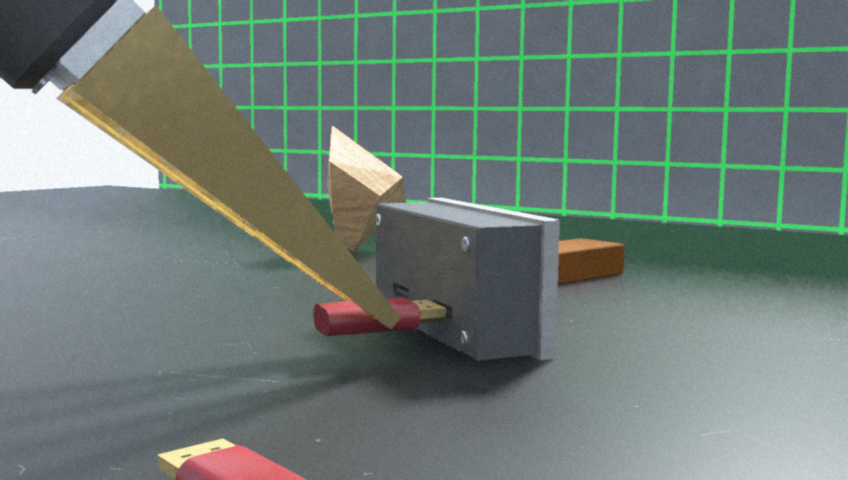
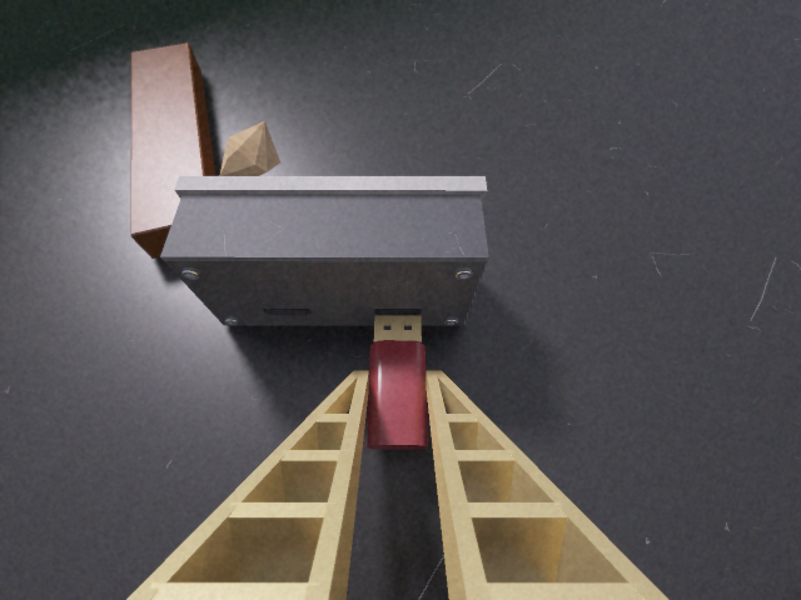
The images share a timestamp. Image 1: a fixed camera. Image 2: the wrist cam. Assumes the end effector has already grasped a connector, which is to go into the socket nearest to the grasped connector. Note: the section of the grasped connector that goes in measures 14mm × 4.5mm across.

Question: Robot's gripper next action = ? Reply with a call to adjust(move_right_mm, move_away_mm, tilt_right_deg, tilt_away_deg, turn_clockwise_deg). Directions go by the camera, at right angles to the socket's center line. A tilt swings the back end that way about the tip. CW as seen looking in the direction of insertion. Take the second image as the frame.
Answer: adjust(0.1, 0.1, 0, 0, 0)
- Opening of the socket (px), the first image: [442, 310]
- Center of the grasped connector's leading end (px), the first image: [436, 310]
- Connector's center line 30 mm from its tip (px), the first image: [346, 317]
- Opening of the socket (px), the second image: [398, 312]
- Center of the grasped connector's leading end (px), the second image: [397, 318]
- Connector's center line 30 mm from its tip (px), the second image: [397, 417]
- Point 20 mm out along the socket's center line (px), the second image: [398, 374]
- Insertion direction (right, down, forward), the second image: [0.00, -0.88, 0.47]
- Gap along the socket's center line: 2 mm
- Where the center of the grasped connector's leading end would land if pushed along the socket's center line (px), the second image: [397, 312]
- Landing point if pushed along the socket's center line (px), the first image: [442, 310]

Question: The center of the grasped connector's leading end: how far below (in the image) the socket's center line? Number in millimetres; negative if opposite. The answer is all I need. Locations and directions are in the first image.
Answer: 0

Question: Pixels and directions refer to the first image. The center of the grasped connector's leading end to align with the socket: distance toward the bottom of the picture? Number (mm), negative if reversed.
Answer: 0
